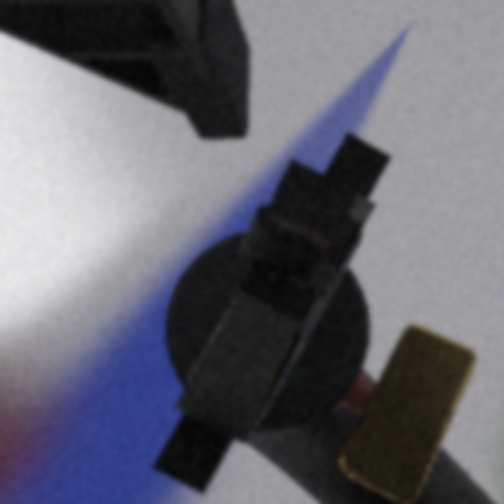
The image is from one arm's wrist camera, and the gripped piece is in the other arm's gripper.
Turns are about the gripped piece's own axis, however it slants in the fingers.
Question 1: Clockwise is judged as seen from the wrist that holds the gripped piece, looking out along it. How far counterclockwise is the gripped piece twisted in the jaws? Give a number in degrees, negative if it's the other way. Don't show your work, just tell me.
-5
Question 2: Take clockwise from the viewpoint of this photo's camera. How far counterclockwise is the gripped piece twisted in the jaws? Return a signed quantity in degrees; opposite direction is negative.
5
